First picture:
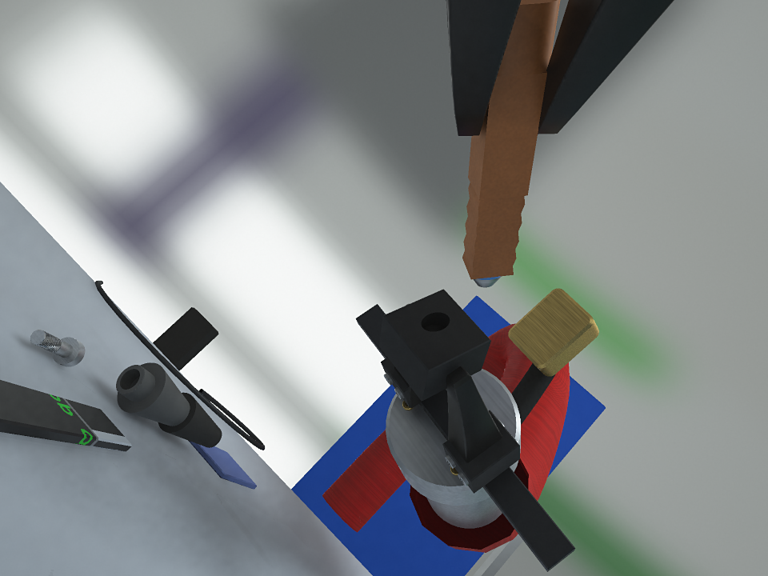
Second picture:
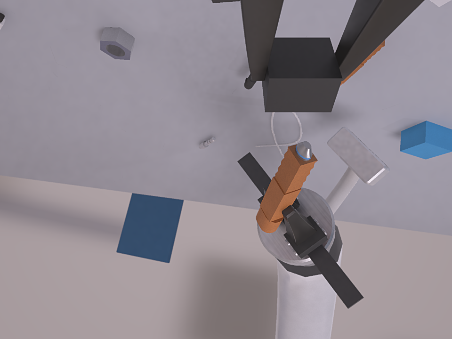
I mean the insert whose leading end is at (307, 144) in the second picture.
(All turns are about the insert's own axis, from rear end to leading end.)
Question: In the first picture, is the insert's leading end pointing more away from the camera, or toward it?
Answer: away
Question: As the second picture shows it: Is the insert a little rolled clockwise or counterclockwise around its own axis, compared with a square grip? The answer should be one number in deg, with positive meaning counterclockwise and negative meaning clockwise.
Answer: -7.5
